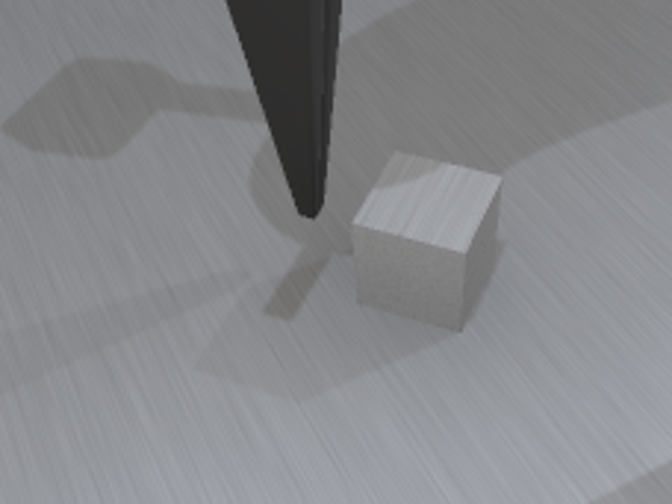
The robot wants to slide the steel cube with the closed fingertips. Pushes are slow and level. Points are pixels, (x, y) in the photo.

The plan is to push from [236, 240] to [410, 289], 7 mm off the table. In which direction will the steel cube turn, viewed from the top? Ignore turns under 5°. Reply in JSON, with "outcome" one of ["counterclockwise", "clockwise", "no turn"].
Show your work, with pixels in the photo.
In the photo, it goes mostly right.
The center of mass is at [427, 241]. Projected to the push's height, it's at [427, 262].
The push's line passes below the center of mass.
Pushing right, below the center of mass, turns it counterclockwise.
Answer: {"outcome": "counterclockwise"}
